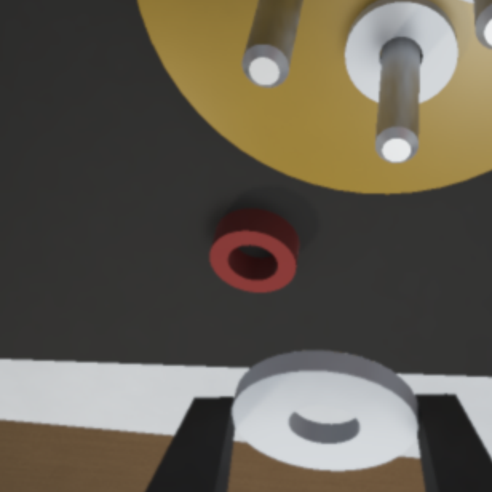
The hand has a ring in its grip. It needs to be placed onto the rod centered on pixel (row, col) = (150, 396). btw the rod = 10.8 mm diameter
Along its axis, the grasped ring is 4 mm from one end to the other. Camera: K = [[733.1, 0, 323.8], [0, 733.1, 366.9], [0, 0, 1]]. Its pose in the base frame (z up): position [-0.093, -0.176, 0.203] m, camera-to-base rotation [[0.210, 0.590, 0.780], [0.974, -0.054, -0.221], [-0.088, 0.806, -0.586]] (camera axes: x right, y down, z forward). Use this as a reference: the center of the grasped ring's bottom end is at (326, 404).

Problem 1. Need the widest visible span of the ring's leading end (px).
182 px
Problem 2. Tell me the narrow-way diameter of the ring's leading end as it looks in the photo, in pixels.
99 px
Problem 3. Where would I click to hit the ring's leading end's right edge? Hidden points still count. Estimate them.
(417, 411)
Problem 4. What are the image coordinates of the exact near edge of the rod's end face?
(397, 138)
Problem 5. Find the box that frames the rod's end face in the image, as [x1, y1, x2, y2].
[382, 138, 410, 161]
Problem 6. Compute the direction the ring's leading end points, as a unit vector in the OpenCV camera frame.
[0.09, -0.81, 0.59]
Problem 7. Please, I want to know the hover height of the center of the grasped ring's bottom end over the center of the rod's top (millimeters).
82.3 mm
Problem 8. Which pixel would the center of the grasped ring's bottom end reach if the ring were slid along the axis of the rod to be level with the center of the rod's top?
(356, 115)
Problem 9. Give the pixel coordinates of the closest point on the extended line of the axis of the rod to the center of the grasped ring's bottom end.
(382, 437)
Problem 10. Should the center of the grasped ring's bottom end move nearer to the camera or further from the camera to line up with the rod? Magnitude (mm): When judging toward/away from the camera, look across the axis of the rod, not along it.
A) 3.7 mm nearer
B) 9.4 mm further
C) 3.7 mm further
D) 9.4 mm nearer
B
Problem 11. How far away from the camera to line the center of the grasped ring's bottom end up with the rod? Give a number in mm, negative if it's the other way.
9.4
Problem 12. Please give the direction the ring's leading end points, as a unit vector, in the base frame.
[0.00, 0.00, -1.00]
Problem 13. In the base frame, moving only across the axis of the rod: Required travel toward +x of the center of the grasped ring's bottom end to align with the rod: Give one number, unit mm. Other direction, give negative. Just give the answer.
11.4
